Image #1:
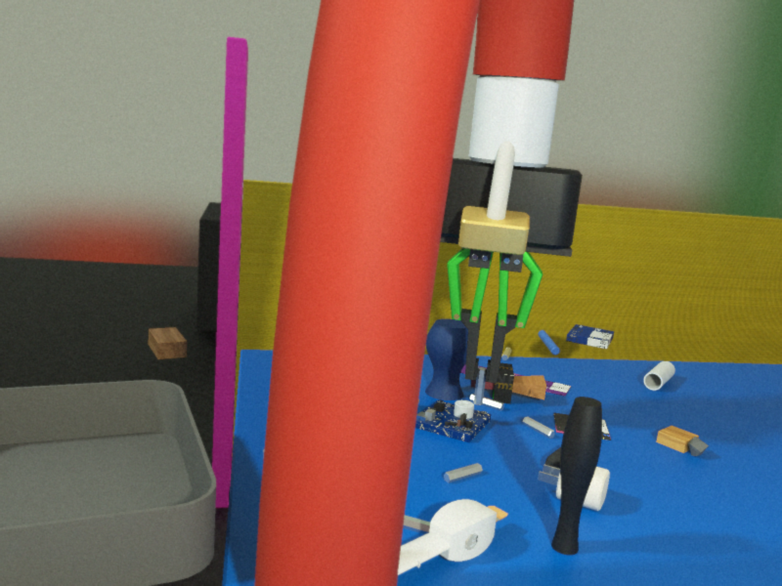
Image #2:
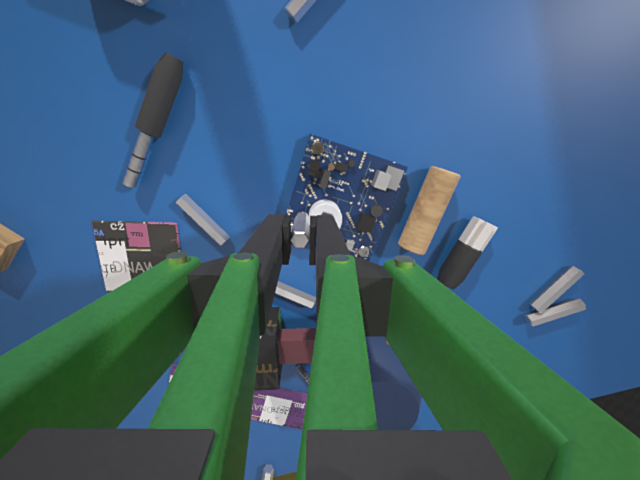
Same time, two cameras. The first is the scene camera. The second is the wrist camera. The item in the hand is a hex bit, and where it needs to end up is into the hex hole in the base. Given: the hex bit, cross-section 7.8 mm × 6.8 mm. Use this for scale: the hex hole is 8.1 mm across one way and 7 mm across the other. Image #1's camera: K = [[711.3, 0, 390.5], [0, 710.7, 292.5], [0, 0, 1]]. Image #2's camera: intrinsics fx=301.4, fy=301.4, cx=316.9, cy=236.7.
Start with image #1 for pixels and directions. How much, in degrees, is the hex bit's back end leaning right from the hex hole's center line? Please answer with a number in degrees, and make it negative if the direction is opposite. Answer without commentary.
0
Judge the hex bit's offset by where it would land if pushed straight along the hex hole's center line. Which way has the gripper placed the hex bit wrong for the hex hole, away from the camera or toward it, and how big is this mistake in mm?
Toward the camera, 1 mm.
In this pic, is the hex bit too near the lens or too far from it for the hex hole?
Too near
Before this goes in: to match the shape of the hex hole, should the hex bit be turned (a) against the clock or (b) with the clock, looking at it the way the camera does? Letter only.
b
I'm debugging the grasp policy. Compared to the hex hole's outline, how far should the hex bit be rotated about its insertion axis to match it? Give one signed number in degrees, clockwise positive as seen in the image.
17°
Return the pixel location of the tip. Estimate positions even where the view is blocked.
[477, 403]
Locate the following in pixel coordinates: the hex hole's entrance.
[464, 403]
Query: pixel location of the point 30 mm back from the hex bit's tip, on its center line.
[482, 371]
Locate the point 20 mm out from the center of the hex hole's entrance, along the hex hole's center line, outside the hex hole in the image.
[467, 381]
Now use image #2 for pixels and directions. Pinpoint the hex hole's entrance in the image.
[325, 220]
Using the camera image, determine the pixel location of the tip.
[302, 219]
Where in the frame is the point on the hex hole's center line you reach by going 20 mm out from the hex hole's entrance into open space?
[327, 232]
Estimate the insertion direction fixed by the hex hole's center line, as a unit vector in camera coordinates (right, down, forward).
[-0.01, -0.31, 0.95]
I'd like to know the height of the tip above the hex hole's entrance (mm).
2 mm
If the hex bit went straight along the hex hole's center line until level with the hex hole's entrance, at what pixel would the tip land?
[302, 218]
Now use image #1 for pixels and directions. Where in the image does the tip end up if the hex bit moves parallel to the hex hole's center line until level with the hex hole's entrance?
[477, 405]
